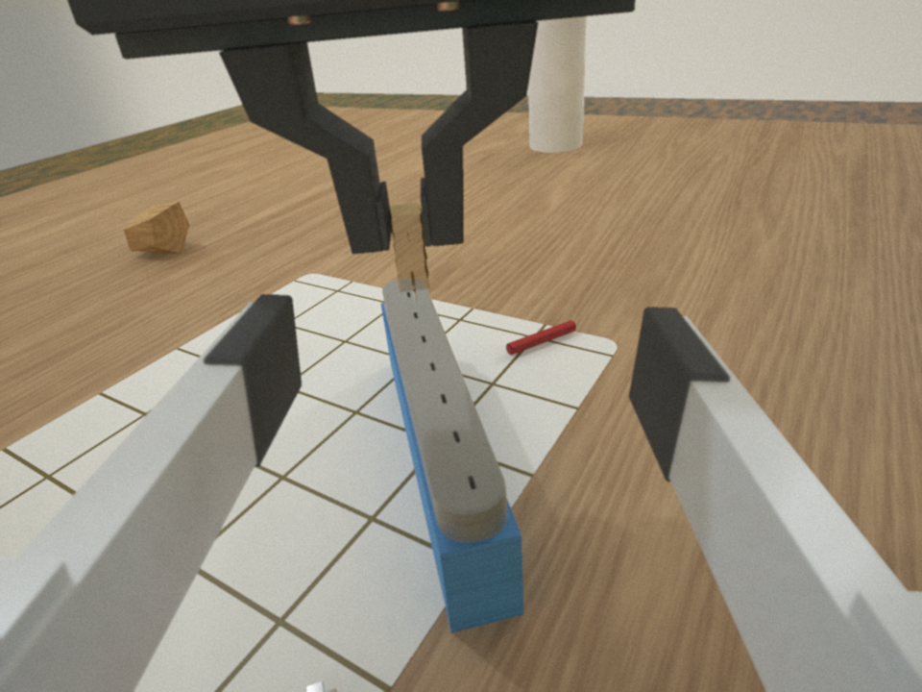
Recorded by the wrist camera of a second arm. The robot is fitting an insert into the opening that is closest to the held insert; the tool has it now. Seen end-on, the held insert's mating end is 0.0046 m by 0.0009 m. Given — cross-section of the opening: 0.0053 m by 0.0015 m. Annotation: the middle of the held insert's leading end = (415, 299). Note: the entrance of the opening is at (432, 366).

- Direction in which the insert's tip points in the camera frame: [0.06, 0.86, 0.51]
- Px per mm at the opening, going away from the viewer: 1.6
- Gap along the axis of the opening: 27.3 mm
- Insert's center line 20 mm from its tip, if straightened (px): (407, 242)
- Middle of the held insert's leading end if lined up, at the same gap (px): (424, 297)
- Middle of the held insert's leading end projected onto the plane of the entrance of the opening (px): (424, 368)
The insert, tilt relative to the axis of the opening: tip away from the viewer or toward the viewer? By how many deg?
1° toward
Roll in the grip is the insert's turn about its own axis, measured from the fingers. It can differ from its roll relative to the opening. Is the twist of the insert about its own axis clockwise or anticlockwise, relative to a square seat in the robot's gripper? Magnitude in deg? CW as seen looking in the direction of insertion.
Unclear from this view: probably between 0° and 33° anticlockwise. I'd look again from closer, or from another side.
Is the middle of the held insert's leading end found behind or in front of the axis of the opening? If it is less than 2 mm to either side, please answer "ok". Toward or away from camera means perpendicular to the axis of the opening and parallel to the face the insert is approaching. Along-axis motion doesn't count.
ok
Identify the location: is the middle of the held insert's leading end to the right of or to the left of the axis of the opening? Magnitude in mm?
3.1 mm left
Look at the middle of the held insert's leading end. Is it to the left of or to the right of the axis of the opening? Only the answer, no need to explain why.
Left
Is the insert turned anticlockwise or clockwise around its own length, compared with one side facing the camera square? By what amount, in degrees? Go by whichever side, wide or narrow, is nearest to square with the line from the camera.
Can't tell exactly from this view: somewhere between 5° clockwise and 27° anticlockwise. I'd look again from closer, or from another side.
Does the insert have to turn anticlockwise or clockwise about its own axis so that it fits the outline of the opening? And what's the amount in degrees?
Hard to tell from this view: somewhere between 22° clockwise and 11° anticlockwise. I'd look again from closer, or from another side.
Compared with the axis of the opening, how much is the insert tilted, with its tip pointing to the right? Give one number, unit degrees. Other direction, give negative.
-1
